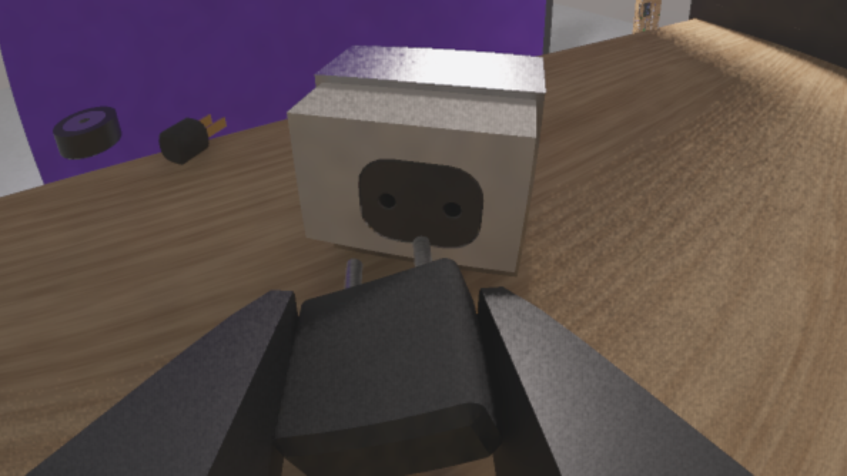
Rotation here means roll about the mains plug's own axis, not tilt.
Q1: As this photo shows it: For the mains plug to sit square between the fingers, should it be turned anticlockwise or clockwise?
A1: clockwise
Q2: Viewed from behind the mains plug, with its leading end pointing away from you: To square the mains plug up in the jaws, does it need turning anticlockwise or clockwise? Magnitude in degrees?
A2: 22 degrees clockwise
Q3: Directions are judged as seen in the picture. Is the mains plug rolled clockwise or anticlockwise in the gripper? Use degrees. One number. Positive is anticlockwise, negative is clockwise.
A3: +22
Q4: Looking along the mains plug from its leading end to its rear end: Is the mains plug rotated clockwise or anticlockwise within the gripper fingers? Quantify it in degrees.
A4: 22 degrees clockwise
